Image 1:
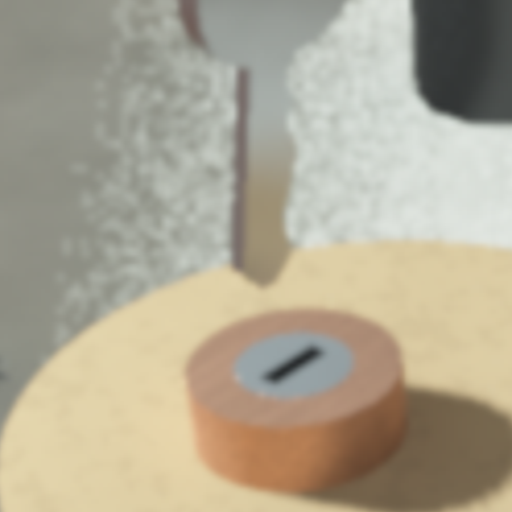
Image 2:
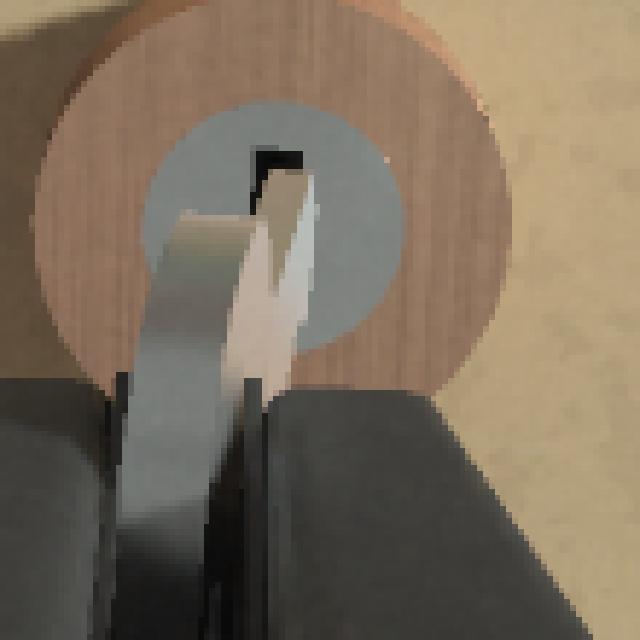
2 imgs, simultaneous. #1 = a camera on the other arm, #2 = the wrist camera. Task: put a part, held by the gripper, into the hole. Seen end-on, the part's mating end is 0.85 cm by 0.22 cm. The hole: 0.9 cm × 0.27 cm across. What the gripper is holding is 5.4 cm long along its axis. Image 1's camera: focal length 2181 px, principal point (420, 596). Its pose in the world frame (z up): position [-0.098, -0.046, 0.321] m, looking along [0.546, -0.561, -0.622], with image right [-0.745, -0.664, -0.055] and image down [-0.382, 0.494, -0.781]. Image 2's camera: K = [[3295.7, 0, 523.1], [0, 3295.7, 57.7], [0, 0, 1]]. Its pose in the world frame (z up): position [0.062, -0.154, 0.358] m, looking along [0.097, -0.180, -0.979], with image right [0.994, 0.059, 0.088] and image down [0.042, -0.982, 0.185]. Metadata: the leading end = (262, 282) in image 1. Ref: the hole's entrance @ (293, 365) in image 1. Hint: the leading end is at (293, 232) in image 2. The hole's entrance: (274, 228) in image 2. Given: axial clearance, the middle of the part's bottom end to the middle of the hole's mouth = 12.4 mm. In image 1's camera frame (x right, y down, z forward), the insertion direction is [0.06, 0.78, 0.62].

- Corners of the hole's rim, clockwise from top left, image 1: (259, 377), (311, 345), (327, 352), (275, 385)
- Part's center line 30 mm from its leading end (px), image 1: (271, 42)
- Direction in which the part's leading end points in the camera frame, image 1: [-0.08, 0.77, 0.63]
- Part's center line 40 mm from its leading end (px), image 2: (199, 539)
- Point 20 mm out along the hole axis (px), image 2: (279, 324)
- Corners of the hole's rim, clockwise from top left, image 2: (253, 148), (302, 150), (294, 308), (246, 306)
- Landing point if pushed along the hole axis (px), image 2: (289, 179)
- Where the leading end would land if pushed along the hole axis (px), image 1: (272, 373)
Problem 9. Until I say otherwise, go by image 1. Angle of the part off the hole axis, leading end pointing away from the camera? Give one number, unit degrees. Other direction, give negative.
2
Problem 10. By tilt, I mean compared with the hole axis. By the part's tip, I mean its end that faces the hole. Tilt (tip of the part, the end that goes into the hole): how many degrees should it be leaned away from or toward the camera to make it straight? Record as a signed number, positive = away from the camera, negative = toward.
-2°
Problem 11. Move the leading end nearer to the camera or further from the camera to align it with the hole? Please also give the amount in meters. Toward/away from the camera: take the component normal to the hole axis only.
Further, 0.001 m
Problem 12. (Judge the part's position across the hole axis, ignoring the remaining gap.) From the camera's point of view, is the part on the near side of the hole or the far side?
The near side.
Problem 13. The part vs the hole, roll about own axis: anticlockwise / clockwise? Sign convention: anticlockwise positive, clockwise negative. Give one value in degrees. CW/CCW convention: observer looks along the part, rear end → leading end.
0
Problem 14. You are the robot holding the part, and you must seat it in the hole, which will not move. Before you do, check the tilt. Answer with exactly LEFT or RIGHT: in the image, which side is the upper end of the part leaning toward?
RIGHT
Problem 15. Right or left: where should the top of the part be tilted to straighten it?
left
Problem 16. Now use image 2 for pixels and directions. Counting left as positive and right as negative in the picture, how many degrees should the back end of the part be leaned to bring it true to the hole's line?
-7°
